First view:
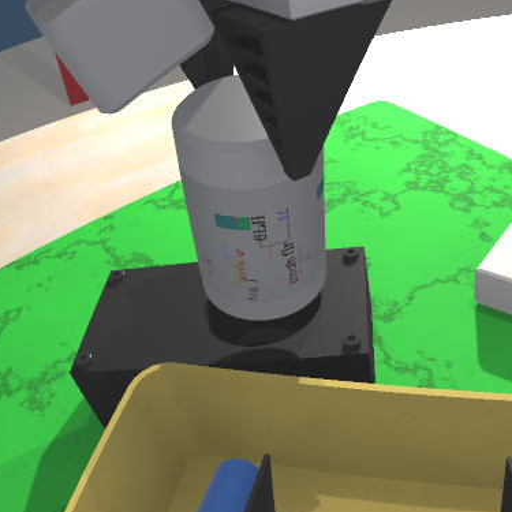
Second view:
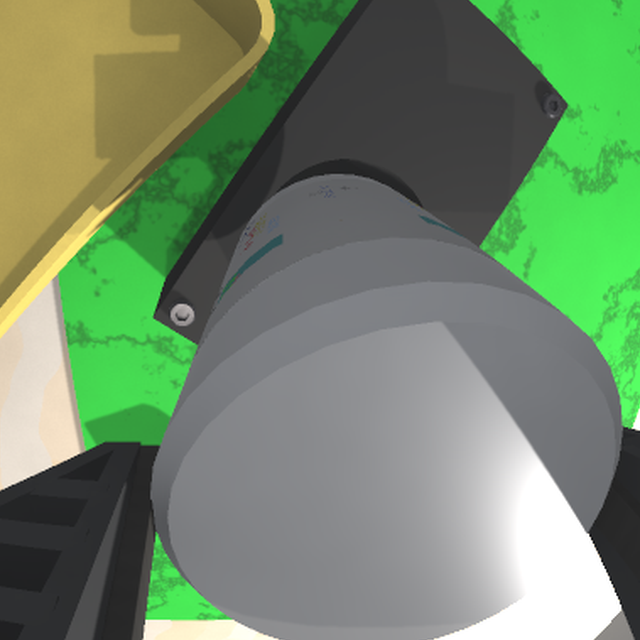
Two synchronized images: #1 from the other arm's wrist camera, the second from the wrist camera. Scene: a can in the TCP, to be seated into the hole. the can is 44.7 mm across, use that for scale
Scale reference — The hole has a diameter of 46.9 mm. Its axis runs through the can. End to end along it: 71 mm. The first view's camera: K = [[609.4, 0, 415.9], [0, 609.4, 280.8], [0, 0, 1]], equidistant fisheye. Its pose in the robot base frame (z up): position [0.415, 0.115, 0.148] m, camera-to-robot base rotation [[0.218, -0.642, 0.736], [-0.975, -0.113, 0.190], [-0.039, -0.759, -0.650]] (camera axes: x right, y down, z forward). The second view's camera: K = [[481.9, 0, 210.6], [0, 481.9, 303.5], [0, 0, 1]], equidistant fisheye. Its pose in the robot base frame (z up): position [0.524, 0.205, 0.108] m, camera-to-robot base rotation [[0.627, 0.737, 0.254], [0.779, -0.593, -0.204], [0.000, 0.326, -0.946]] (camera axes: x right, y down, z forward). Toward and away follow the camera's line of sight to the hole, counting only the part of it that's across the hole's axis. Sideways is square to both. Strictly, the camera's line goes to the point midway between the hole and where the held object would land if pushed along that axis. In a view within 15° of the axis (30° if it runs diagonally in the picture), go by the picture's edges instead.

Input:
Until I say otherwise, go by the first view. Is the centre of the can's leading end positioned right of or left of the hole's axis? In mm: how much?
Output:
Right, 3.4 mm
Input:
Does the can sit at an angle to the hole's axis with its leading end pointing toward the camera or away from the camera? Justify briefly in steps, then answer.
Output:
If it were straight, the can would be seen about 52° from end-on
It's seen about 45° from end-on
Its back end leans 52 - 45 = 7° toward the camera, so its leading end points away from the camera
Answer: Away
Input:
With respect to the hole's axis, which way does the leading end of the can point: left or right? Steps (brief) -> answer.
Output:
Leading end at (264, 276)
50 mm back along its center line: (251, 162)
If it were straight, that would be at (235, 155)
The difference has a component of 13.8 px right
At about 3.2 px/mm, that's 13.8 / 3.2 = 4.3 mm
Its back end leans asin(4.3 / 50) = 5° that way, so its leading end points left
Answer: Left
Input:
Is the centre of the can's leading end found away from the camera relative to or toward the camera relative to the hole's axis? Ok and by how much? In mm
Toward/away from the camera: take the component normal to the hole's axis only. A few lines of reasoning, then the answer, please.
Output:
The first view: leading end at (264, 276), hole at (262, 302)
The second view: leading end at (336, 277), hole at (346, 254)
Let g be the gap along the axis, d the offset away from the first view's camera, and s the offset to the right in the first view
s ≈ 3.4 mm
In the first view it looks 8.6 mm out along the axis: 0.76 g + 0.65 d - 0.01 s = 8.6
In the second view it looks 1.7 mm out along the axis: 0.35 g + 0.88 d + 0.32 s = 1.7
Solving: g = 16.3 mm, d = -5.8 mm
Answer: Toward, 5.8 mm
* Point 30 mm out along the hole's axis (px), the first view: (245, 239)
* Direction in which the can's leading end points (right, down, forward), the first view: [-0.09, 0.70, 0.71]
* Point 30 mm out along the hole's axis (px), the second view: (388, 291)
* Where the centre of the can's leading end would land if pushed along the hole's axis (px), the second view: (320, 259)
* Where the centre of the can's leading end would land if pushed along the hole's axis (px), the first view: (273, 309)
